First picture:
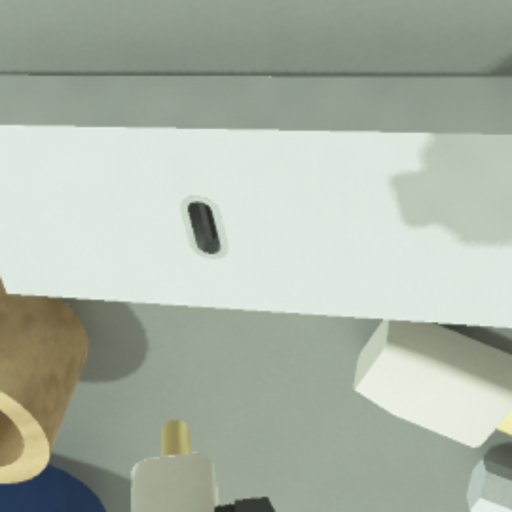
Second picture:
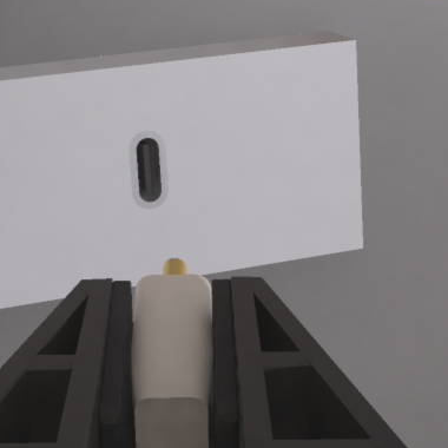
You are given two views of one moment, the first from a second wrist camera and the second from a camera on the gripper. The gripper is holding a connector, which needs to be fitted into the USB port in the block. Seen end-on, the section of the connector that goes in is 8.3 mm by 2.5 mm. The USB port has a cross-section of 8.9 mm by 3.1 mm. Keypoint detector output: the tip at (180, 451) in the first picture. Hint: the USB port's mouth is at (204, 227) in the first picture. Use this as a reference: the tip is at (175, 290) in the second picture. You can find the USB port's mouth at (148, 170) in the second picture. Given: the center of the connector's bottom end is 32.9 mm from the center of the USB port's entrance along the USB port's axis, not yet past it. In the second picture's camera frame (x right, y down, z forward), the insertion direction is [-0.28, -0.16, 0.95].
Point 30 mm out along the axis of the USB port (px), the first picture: (138, 443)
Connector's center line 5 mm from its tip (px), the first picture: (180, 491)
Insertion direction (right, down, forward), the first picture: [0.26, -0.56, 0.79]
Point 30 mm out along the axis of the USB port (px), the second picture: (218, 238)
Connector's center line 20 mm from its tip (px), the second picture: (173, 414)
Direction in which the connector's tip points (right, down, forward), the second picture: [0.01, -0.37, 0.93]
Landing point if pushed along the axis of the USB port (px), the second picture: (107, 204)
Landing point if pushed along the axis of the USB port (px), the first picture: (247, 206)
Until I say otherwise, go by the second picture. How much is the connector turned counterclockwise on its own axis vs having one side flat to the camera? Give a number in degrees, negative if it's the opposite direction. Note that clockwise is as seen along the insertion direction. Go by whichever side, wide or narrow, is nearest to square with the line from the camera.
+2
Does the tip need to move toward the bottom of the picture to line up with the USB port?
No
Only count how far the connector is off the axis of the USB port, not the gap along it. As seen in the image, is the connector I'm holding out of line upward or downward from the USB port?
downward
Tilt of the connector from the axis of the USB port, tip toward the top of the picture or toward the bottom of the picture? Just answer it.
Up
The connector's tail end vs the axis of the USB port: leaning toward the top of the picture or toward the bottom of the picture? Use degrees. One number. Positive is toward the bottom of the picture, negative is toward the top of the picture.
+12
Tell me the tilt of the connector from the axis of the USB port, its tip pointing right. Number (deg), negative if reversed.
+16
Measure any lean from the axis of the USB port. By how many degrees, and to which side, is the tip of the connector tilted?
16° to the right
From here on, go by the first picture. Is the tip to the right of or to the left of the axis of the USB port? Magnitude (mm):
Right, 4.2 mm
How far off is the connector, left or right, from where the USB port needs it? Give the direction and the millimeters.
4.2 mm right
